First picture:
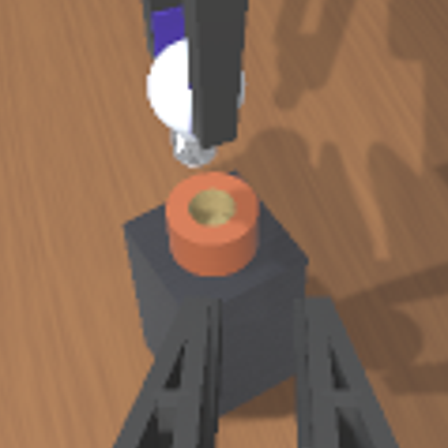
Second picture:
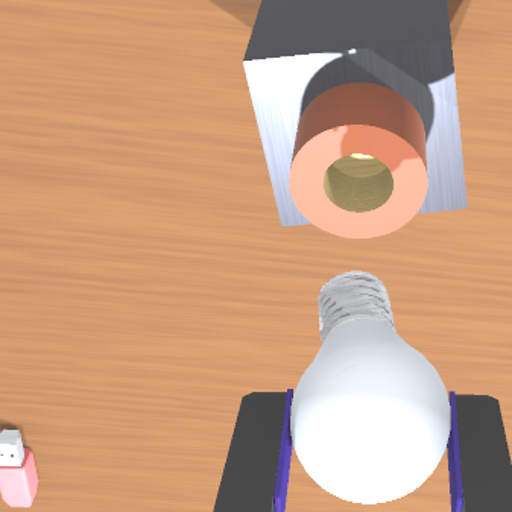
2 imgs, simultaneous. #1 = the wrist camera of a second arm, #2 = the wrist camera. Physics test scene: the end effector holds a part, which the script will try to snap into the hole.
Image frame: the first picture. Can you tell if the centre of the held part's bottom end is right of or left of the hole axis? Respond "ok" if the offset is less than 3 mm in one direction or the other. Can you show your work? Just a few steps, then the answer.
Leading end at (194, 148), hole at (212, 207)
Gap along the axis ≈ 27.2 mm
Pushed straight in, it lands at (198, 212)
Its miss has a component of 13.3 px left
Scale that way ≈ 3.52 px/mm
Offset = 13.3 / 3.52 = 3.8 mm
Answer: Left

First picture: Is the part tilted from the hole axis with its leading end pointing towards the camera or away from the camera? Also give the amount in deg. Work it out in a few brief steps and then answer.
Leading end at (194, 148)
10 mm back along its center line: (195, 126)
If it were straight, that would be at (192, 122)
The difference has a component of 3.7 px towards the camera
At about 2.87 px/mm, that's 3.7 / 2.87 = 1.3 mm
Its rear end leans asin(1.3 / 10) = 7° that way, so its leading end points away from the camera
Answer: Away, 7 degrees

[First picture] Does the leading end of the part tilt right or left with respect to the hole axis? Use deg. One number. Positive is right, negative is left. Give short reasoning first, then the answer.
Leading end at (194, 148)
10 mm back along its center line: (195, 126)
If it were straight, that would be at (192, 122)
The difference has a component of 2.2 px right
At about 3.99 px/mm, that's 2.2 / 3.99 = 0.6 mm
Its rear end leans asin(0.6 / 10) = 3° that way, so its leading end points left
Answer: -3

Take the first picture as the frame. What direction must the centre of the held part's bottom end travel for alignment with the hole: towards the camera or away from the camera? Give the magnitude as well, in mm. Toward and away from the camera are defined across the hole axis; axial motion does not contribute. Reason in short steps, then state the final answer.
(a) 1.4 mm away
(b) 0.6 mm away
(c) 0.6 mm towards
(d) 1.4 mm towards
The first picture: leading end at (194, 148), hole at (212, 207)
The second picture: leading end at (352, 296), hole at (358, 184)
Let g be the gap along the axis, d the offset away from the first picture's camera, and s the offset to the right in the first picture
s ≈ -3.8 mm
In the first picture it looks 15.6 mm out along the axis: 0.61 g + 0.79 d + 0.01 s = 15.6
In the second picture it looks 18.9 mm out along the axis: 0.57 g - 0.24 d - 0.78 s = 18.9
Solving: g = 27.4 mm, d = -1.4 mm
Answer: a
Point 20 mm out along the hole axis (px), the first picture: (209, 161)
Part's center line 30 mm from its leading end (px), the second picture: (374, 439)
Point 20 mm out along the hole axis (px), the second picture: (354, 250)
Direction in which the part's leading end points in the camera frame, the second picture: [-0.15, -0.53, 0.84]
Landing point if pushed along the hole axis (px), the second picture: (358, 201)

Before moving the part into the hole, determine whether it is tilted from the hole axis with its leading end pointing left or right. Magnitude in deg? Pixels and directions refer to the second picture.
Left, 8 degrees
